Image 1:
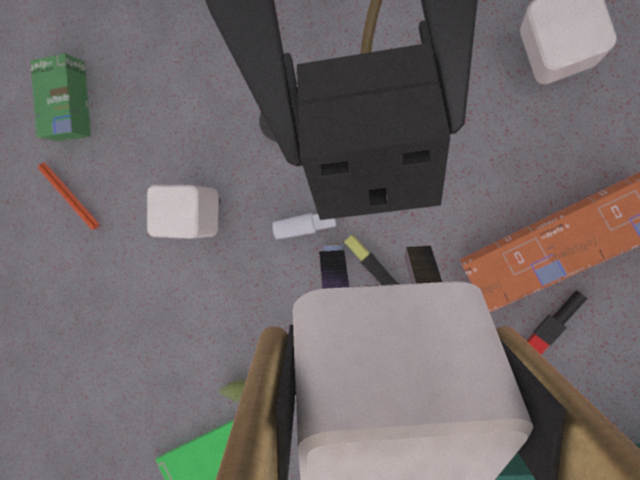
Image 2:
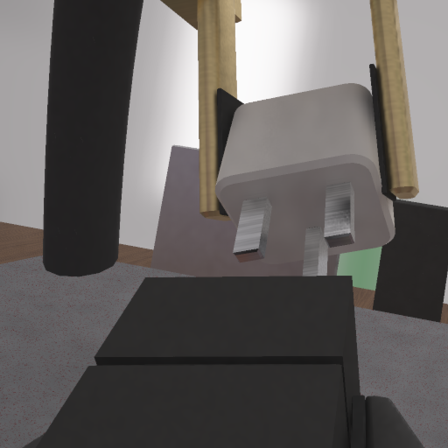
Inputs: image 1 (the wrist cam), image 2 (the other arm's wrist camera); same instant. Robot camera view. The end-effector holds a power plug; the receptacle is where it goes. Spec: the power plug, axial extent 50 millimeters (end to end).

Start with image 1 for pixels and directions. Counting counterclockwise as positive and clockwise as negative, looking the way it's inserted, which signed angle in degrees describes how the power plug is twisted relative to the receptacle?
-10°

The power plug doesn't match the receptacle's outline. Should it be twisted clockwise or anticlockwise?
anticlockwise

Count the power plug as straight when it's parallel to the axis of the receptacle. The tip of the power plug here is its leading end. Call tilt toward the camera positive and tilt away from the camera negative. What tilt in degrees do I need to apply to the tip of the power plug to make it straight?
+16°

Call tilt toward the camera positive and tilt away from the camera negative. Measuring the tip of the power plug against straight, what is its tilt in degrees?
-16°

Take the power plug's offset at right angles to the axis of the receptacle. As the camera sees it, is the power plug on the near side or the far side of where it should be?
the far side

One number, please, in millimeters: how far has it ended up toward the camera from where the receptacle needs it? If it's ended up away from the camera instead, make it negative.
-4.6 mm

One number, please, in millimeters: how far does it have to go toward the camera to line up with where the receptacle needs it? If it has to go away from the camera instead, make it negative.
+4.6 mm

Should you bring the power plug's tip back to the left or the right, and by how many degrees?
The right, 4°

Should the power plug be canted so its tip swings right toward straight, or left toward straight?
Right

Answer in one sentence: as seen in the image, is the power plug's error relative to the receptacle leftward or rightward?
Its error is leftward.

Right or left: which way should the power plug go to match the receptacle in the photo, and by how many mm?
Right, 4.5 mm
